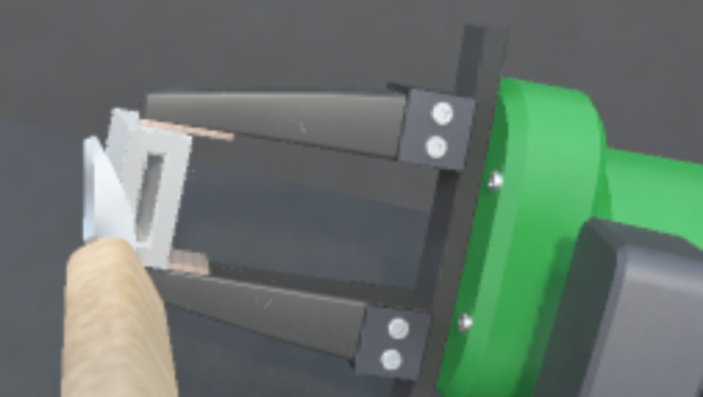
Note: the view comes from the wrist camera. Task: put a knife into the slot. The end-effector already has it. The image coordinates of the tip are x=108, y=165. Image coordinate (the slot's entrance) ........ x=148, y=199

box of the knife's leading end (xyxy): [92, 137, 124, 192]
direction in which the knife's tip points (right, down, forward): [-0.01, -0.25, 0.97]
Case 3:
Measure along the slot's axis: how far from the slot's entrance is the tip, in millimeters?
Unclear from nearly end-on: probably 0 to 19 mm. A look from the side would settle it.
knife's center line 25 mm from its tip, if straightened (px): x=119, y=186
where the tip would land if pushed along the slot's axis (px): x=104, y=156
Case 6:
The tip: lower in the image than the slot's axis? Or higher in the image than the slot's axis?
higher
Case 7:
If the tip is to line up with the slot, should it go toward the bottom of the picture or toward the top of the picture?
down
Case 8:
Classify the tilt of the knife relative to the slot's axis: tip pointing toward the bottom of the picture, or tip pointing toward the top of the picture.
up
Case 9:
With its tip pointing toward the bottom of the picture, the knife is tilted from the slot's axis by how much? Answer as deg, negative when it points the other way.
-8.4
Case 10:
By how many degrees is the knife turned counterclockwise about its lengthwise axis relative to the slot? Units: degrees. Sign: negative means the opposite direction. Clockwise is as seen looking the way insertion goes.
+37.2
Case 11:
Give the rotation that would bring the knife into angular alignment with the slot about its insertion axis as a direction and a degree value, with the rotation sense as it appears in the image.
clockwise 37.2 deg
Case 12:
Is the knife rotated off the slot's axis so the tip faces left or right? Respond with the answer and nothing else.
right
